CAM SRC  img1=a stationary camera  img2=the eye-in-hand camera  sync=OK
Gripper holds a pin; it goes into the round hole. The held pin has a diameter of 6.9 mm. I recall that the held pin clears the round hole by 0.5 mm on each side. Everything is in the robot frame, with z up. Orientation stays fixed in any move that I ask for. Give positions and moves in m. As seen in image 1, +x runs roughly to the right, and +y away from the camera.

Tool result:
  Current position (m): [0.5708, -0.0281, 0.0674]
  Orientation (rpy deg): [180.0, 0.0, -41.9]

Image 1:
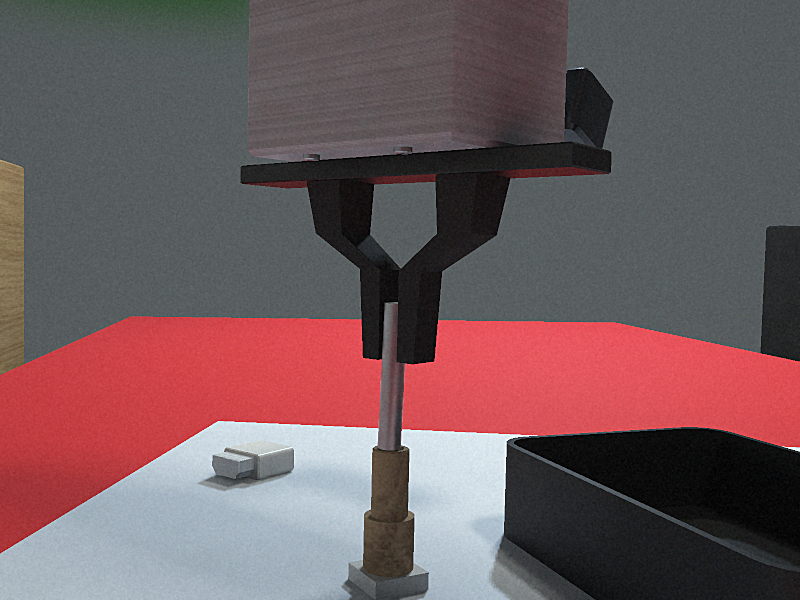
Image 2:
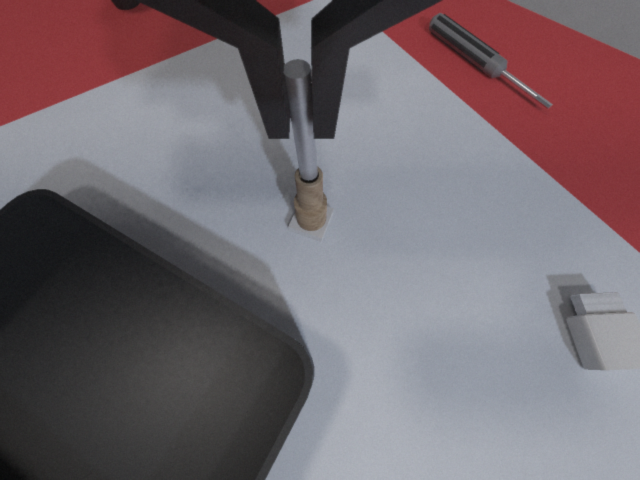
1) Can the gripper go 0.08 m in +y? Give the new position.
[0.5708, 0.0519, 0.0674]
